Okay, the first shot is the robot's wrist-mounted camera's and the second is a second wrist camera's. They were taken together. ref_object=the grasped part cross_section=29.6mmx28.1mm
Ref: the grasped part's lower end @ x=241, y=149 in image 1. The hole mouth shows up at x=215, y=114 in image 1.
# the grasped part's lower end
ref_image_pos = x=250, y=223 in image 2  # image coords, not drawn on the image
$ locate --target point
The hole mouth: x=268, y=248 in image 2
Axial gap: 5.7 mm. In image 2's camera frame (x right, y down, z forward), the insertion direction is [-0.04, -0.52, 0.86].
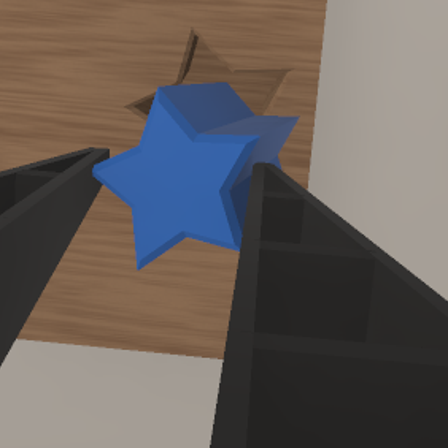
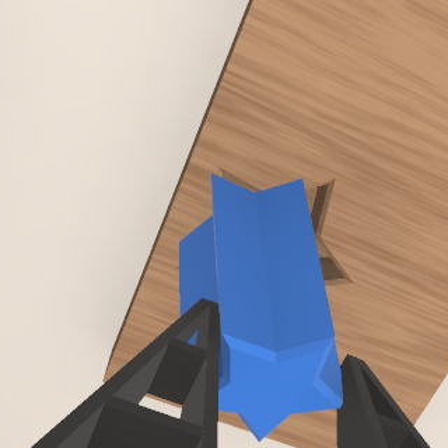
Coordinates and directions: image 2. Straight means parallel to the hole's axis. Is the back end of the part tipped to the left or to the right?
right
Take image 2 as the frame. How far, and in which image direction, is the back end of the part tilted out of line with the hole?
2.8° to the right
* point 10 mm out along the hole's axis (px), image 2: x=269, y=266
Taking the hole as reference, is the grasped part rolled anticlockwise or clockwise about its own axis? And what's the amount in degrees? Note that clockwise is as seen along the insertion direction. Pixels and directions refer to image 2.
0.1 deg clockwise
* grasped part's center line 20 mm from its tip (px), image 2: x=257, y=286
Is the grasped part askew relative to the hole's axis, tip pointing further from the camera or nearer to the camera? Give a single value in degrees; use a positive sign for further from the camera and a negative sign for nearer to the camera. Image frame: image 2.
-16.3
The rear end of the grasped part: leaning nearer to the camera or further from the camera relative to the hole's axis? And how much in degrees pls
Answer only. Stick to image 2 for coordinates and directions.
16.3 deg further
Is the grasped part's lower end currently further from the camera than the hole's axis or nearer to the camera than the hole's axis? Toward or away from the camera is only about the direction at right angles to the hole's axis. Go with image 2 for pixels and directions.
nearer
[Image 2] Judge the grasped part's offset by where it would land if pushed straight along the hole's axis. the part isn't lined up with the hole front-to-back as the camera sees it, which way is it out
forward, toward the camera
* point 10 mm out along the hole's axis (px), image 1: x=210, y=129
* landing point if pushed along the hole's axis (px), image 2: x=250, y=214
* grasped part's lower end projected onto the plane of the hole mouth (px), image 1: x=243, y=140
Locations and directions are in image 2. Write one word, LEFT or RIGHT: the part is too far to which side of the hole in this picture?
LEFT
